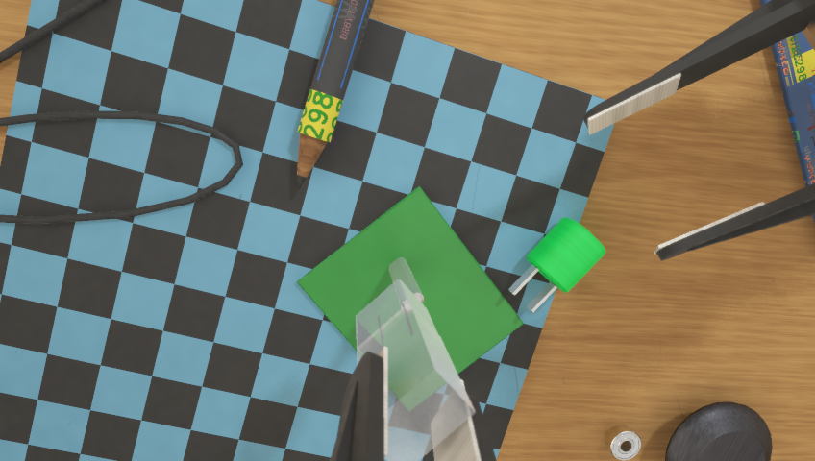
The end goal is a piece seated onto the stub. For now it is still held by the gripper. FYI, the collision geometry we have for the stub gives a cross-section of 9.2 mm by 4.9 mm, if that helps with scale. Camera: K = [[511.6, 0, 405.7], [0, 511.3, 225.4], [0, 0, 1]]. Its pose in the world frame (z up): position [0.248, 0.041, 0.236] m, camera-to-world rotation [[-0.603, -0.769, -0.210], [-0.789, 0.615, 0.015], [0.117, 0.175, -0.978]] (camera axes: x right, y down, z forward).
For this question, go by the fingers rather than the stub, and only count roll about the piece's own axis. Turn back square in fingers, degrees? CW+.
-22°
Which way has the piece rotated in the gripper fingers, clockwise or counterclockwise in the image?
Clockwise
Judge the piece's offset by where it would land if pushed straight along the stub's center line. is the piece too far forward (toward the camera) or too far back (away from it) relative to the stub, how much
too far forward, 6.7 mm
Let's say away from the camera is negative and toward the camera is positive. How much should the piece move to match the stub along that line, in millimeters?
-6.7 mm
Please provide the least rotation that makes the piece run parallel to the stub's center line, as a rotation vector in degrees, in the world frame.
[0, 0, 0]
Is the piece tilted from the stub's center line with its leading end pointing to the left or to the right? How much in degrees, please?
0 deg
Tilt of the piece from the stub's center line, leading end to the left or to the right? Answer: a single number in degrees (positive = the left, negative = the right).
0
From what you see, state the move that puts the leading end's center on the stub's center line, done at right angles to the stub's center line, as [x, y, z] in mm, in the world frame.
[-9.0, -5.1, 0.0]
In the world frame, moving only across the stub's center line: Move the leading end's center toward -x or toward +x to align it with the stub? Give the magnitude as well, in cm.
0.90 cm -x
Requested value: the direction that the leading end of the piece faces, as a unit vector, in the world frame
[0.00, 0.00, -1.00]
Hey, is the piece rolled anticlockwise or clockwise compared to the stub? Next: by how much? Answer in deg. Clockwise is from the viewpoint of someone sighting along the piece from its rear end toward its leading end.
3 deg anticlockwise
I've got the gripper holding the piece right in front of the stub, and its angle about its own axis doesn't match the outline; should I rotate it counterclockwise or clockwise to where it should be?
Rotate it 3° clockwise.
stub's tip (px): (412, 303)
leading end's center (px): (391, 313)
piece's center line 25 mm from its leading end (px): (399, 345)
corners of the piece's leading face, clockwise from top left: (353, 316), (398, 277), (428, 310), (384, 348)
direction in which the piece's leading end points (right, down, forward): [-0.11, -0.18, 0.98]
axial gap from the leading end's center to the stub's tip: 2.01 cm
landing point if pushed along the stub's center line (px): (386, 294)
